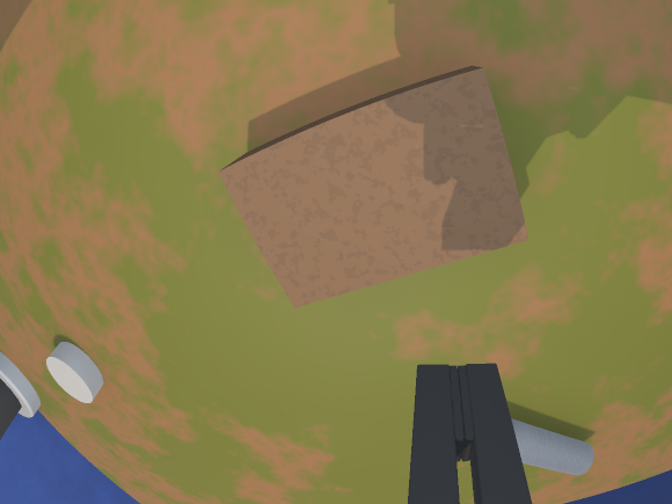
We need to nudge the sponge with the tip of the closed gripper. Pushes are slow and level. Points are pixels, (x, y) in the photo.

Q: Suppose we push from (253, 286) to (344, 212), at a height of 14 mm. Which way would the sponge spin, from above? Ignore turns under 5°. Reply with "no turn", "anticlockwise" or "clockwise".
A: no turn
